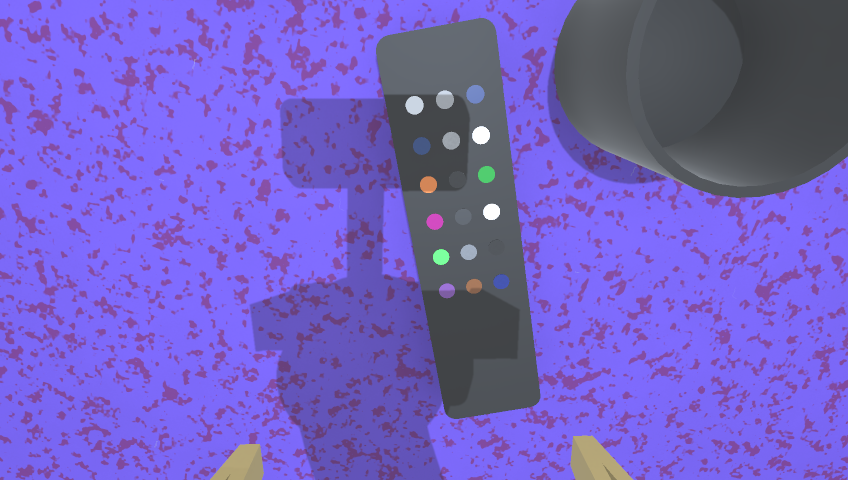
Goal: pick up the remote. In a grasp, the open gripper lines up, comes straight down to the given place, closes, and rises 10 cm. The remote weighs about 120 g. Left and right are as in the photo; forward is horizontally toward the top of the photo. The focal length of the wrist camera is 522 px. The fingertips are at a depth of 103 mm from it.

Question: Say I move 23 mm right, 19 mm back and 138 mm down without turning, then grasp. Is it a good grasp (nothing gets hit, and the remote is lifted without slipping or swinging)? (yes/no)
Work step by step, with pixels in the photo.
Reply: Open fingertips: (397, 277) and (530, 275)
Their height above the table: 6 mm
Way in: clear.
The fingers overlap it by 12 mm from their tips.
Width at the pads: 47 mm
Once gripped, the pads press on it about 10° from head-on.
Weight: about 120 g
Center of mass: (465, 236), 20 mm horizontally from the middle of where it's gripped
The pads can hold that.
Answer: yes

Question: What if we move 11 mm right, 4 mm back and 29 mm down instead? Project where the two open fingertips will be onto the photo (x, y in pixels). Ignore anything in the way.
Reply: (340, 388) and (581, 383)

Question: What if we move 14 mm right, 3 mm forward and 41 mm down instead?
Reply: (355, 339) and (580, 334)

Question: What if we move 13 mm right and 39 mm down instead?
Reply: (349, 354) and (576, 349)

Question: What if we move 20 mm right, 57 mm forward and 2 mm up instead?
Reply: (351, 169) and (731, 164)
